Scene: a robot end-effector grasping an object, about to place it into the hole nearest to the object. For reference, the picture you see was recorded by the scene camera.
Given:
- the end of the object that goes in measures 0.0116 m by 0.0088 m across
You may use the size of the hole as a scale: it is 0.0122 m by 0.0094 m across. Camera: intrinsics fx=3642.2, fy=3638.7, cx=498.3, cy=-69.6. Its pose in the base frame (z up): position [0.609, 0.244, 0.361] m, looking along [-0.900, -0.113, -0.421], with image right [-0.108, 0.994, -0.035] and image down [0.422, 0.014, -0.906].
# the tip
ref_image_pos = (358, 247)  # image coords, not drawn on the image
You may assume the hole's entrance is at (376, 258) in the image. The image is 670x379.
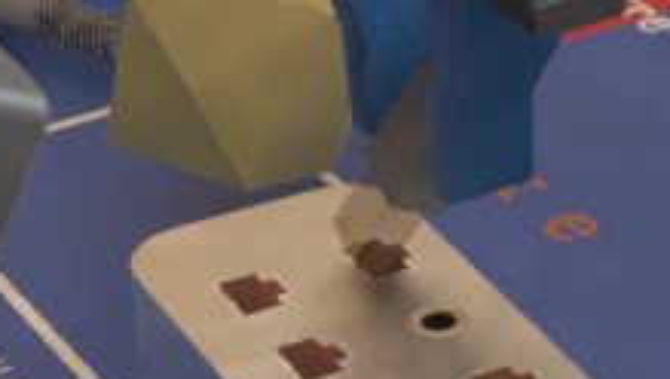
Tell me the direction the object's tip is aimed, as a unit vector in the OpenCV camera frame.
[-0.49, 0.75, 0.45]

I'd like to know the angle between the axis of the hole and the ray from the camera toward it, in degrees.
60.0°

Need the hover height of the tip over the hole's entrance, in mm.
3.3 mm

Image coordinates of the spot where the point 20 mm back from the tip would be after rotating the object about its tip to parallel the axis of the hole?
(352, 143)

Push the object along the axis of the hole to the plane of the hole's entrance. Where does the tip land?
(359, 263)

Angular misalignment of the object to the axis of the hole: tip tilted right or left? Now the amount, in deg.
Left, 31.2°

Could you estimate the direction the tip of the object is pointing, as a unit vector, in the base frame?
[-0.03, -0.53, -0.85]

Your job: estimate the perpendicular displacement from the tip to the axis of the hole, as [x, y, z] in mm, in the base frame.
[-1.9, 2.6, 0.0]

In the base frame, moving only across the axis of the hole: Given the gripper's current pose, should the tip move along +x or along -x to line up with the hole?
-x

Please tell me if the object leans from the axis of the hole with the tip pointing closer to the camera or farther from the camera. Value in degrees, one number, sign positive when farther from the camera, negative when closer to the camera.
8.2

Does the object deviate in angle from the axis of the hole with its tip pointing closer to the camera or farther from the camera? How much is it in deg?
Farther, 8.2°

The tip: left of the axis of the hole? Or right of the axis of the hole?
Left

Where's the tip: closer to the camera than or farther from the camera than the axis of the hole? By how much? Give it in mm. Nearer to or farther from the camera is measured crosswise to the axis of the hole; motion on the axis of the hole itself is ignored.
Closer, 1.5 mm

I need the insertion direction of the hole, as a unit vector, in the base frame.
[0.00, 0.00, -1.00]
